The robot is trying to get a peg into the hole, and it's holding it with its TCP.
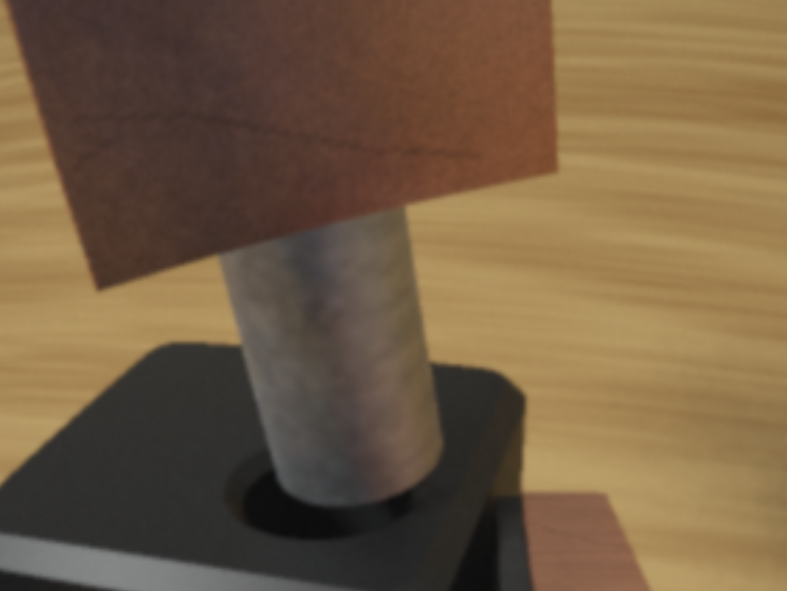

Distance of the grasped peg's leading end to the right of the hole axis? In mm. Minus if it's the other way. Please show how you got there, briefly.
Tip at (359, 453), hole at (325, 482)
Gap along the axis ≈ 2.2 mm
Pushed straight in, it lands at (360, 480)
Its miss has a component of 34.6 px to the right
Scale that way ≈ 14.5 px/mm
Offset = 34.6 / 14.5 = 2.4 mm
Answer: 2.4
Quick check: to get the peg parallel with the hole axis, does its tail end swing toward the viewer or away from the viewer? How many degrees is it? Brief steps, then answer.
If it were straight, the peg would be seen about 60° from end-on
It's seen about 56° from end-on
Its tail end leans 60 - 56 = 4° toward the viewer, so its tip points away from the viewer
Answer: 4° away
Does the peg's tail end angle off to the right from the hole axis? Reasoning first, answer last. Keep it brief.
Tip at (359, 453)
10 mm back along its center line: (330, 324)
If it were straight, that would be at (352, 316)
The difference has a component of 22.0 px to the left
At about 16.02 px/mm, that's 22.0 / 16.02 = 1.4 mm
Its tail end leans asin(1.4 / 10) = 8° that way, so its tip points to the right
Answer: No
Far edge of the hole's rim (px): (324, 441)
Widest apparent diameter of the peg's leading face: 167 px
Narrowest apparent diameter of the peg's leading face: 93 px
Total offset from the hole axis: 2.4 mm
